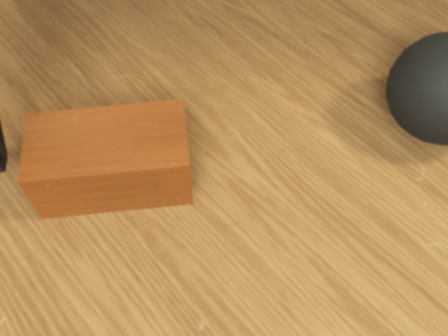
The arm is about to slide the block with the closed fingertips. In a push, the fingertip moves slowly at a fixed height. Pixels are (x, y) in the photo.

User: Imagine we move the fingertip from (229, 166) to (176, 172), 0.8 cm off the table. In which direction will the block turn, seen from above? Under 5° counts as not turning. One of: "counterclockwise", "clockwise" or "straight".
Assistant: straight
